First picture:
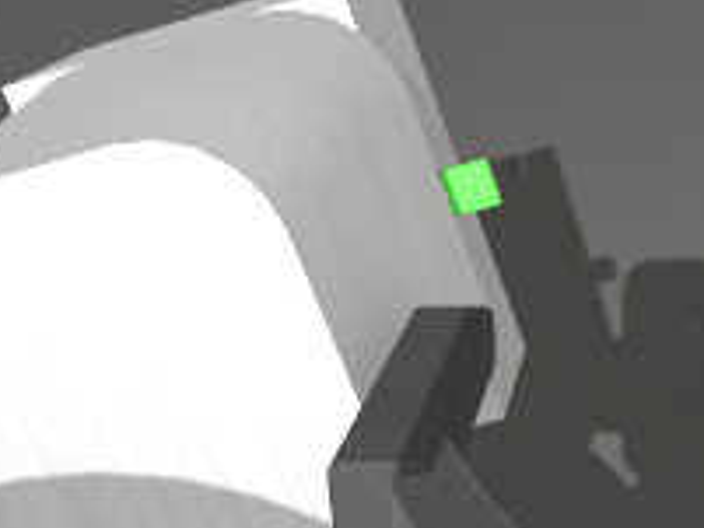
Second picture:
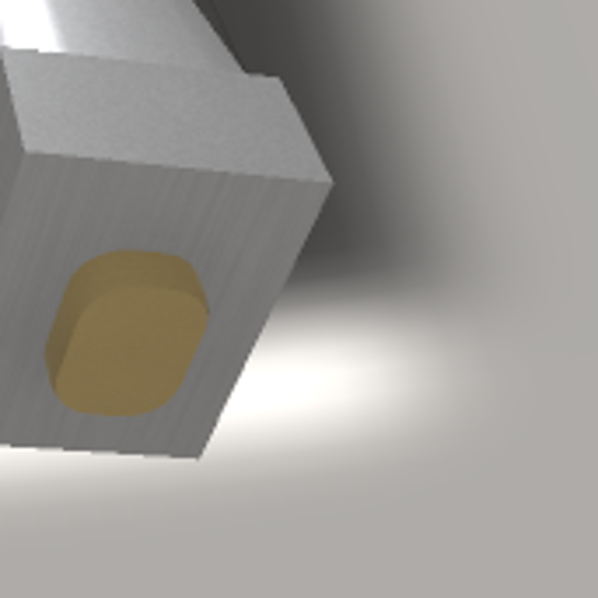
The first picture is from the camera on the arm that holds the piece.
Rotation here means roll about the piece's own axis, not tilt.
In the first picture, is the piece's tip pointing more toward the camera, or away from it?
Away
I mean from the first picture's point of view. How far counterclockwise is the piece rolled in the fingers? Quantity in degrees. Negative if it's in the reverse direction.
16
